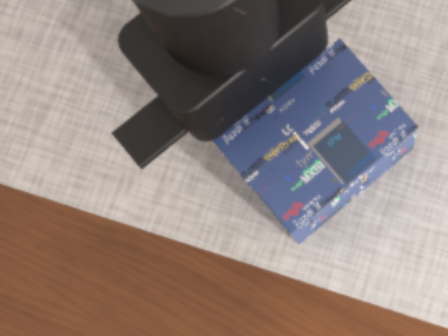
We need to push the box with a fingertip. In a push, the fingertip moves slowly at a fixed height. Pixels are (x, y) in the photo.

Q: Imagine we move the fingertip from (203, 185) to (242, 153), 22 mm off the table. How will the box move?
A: It slides, and turns clockwise by about 10° (seen from above).

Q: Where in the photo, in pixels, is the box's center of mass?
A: (318, 145)

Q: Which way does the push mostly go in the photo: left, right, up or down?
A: right
